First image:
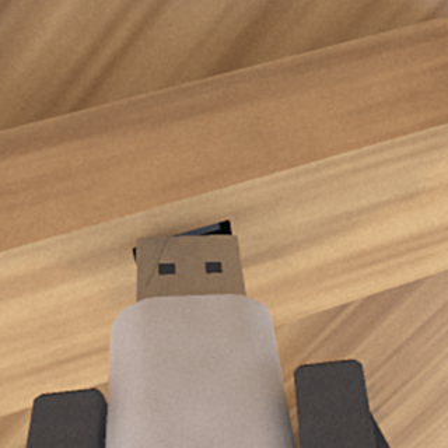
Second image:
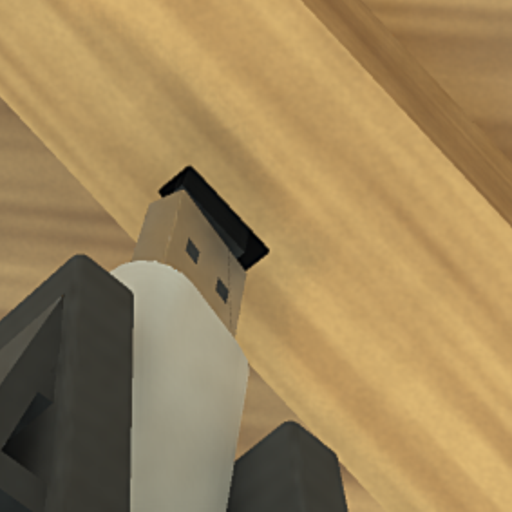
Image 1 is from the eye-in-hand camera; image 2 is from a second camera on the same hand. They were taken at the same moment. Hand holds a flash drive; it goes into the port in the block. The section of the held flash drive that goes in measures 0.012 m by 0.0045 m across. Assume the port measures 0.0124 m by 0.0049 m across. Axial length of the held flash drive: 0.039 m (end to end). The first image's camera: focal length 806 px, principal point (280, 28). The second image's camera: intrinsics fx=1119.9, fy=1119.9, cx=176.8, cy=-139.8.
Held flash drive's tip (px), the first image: (186, 249)
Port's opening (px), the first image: (184, 245)
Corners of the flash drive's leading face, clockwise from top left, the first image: (137, 235), (237, 233), (234, 262), (136, 264)
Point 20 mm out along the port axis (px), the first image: (225, 391)
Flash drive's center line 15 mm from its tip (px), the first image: (194, 347)
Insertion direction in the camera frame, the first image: [-0.31, -0.56, 0.77]
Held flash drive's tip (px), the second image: (198, 238)
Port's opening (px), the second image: (213, 221)
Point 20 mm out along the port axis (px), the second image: (180, 333)
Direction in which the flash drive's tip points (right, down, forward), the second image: [0.19, -0.38, 0.90]
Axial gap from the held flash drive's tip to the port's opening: 2 mm
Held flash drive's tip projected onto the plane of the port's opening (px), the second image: (201, 229)
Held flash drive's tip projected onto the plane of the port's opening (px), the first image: (183, 237)
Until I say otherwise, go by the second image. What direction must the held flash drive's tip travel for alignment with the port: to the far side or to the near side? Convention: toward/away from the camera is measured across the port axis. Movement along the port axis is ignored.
Near side
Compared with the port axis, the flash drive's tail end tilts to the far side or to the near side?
Far side
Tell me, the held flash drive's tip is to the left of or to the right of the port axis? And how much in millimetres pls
1 mm left
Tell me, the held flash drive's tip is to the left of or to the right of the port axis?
Left
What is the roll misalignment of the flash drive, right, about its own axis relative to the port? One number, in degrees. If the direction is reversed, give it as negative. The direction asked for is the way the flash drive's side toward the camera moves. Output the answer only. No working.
+12
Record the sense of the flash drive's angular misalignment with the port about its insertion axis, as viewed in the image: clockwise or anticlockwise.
clockwise
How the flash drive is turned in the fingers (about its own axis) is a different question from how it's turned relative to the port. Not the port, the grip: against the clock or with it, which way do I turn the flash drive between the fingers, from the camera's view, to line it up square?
against
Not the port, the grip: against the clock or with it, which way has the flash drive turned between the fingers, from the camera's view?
with
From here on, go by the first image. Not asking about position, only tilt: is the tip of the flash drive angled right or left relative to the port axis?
Right
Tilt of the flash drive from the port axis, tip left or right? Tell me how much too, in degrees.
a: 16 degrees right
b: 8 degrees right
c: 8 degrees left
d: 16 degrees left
b
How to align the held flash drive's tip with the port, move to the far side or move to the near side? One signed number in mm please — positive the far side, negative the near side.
+2
